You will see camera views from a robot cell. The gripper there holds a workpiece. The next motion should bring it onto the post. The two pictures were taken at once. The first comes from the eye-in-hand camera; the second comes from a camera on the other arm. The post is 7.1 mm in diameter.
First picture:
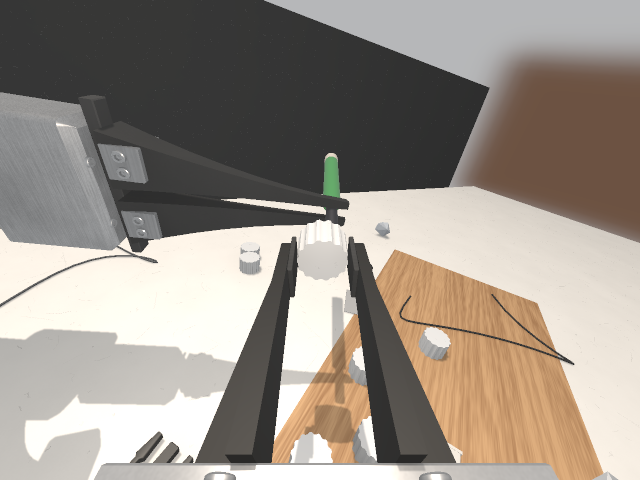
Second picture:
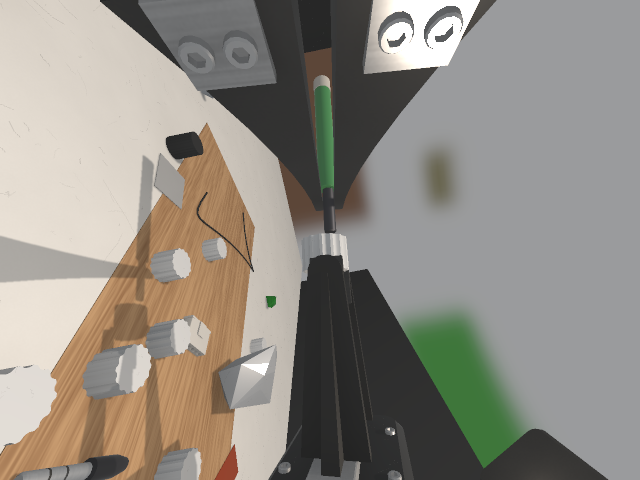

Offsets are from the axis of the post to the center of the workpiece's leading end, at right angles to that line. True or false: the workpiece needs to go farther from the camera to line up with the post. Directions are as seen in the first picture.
False
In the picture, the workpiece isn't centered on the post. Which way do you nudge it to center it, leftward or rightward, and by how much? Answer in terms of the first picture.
Rightward, 5 mm
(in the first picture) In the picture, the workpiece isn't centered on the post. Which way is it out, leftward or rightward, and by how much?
Leftward, 5 mm
